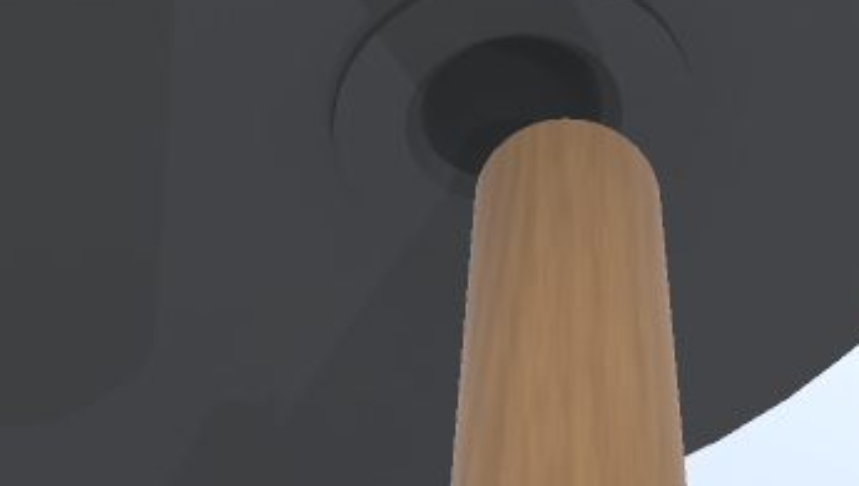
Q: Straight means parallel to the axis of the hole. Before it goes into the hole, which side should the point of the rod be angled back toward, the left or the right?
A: It should be angled back toward the left.
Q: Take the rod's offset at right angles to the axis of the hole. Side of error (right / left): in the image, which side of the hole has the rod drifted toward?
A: Right
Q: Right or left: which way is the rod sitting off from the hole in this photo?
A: right
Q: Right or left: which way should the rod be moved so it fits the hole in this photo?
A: left
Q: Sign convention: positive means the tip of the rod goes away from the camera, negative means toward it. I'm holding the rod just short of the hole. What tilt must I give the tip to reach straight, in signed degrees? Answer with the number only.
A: -16
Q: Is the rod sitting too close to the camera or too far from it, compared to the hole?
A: Too far
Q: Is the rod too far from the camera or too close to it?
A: Too far from the camera, by 2.8 mm.
